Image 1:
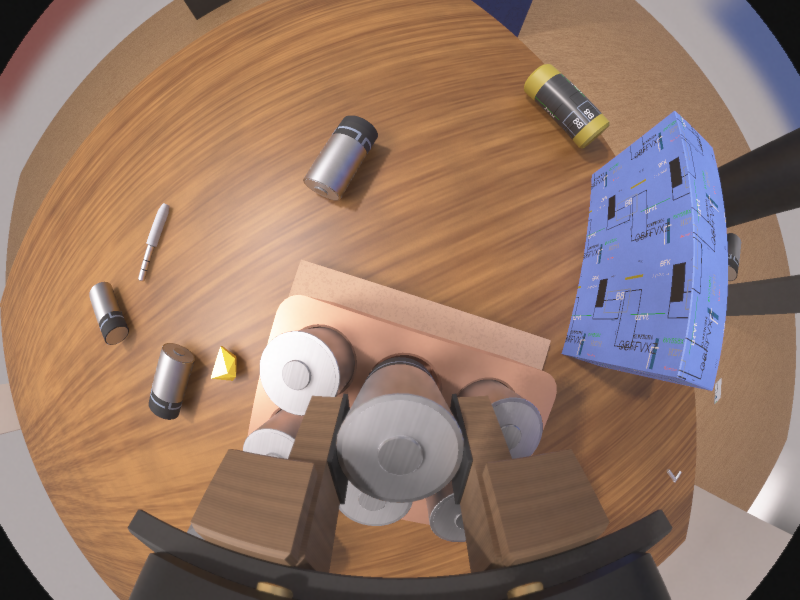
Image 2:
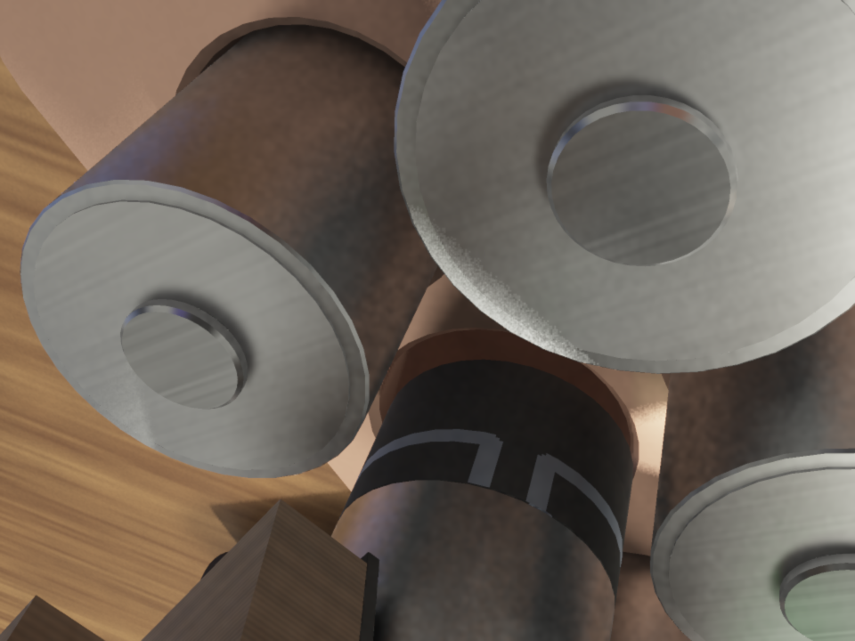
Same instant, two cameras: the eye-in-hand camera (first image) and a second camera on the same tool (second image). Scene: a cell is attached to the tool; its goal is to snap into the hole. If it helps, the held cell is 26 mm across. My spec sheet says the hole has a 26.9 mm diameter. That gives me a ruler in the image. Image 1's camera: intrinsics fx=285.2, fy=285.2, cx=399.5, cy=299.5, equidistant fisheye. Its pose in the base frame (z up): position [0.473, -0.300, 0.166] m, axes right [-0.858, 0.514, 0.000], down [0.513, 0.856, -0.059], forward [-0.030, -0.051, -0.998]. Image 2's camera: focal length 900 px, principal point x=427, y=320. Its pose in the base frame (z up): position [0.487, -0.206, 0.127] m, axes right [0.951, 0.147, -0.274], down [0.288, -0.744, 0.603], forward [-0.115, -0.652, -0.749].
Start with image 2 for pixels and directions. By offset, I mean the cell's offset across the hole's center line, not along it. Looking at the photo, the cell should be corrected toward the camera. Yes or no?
Yes
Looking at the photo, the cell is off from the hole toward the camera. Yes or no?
No
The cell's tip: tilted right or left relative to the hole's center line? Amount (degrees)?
0°
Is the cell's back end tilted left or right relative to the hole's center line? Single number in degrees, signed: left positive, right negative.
0
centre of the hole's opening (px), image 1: x=403, y=390
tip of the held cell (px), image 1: x=400, y=391
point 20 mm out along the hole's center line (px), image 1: x=404, y=407
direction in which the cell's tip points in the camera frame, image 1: [0.00, 0.06, 1.00]
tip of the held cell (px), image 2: x=506, y=453
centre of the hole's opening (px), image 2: x=498, y=436
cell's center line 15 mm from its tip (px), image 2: x=471, y=570
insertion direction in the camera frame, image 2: [0.27, -0.60, 0.75]
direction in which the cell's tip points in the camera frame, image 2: [0.27, -0.60, 0.75]
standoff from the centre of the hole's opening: 1 mm
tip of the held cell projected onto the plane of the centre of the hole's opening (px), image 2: x=508, y=444
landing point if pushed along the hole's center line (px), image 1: x=400, y=390
